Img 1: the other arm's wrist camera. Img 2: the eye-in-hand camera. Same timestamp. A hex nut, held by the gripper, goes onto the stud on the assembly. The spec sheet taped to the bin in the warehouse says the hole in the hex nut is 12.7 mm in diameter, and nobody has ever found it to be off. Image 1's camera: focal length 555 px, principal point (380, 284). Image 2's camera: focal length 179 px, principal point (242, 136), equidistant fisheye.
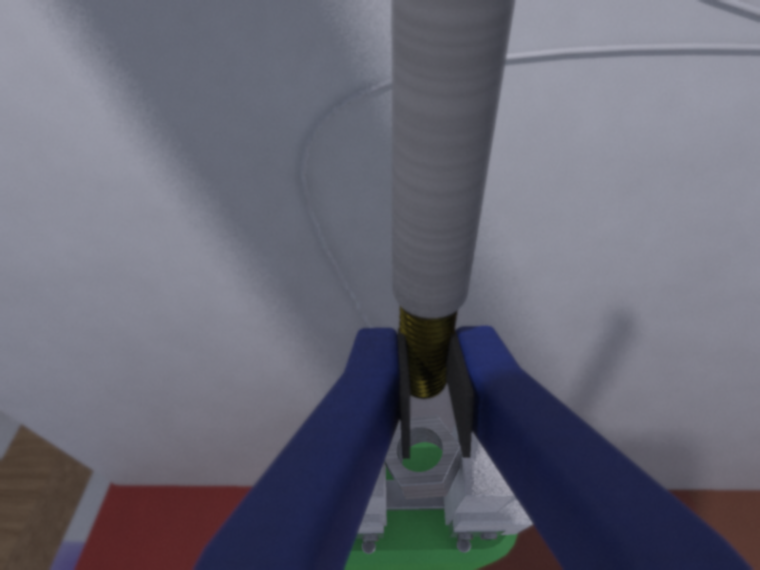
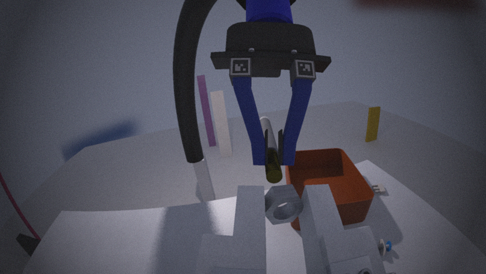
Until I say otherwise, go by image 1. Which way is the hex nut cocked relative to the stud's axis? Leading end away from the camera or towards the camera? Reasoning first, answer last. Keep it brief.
Leading end at (419, 449)
10 mm back along its center line: (424, 463)
If it were straight, that would be at (418, 463)
The difference has a component of 1.1 px away from the camera
At about 3.39 px/mm, that's 1.1 / 3.39 = 0.3 mm
Its back end leans asin(0.3 / 10) = 2° that way, so its leading end points towards the camera
Answer: Towards
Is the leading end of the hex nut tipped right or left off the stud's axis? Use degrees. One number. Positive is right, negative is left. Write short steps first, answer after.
Leading end at (419, 449)
10 mm back along its center line: (424, 463)
If it were straight, that would be at (418, 463)
The difference has a component of 5.8 px right
At about 3.52 px/mm, that's 5.8 / 3.52 = 1.6 mm
Its back end leans asin(1.6 / 10) = 9° that way, so its leading end points left
Answer: -9
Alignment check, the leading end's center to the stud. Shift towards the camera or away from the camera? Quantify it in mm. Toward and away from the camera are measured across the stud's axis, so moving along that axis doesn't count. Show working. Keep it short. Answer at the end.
Image 1: leading end at (419, 449), stud at (422, 378)
Image 2: leading end at (279, 198), stud at (274, 177)
Let g be the gap along the axis, d the offset away from image 1's camera, and s the offset to the right in image 1
s ≈ 0.6 mm
In image 1 it looks 18.9 mm out along the axis: 0.52 g - 0.86 d = 18.9
In image 2 it looks 12.2 mm out along the axis: 0.58 g + 0.81 d + 0.07 s = 12.2
Solving: g = 28.0 mm, d = -5.0 mm
Answer: 5.0 mm away
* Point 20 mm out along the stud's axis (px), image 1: (419, 417)
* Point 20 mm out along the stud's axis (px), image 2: (277, 195)
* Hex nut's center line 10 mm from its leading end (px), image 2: (285, 211)
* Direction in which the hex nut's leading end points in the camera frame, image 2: [-0.11, -0.38, 0.92]
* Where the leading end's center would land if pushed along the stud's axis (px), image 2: (275, 171)
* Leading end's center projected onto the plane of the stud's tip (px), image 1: (424, 397)
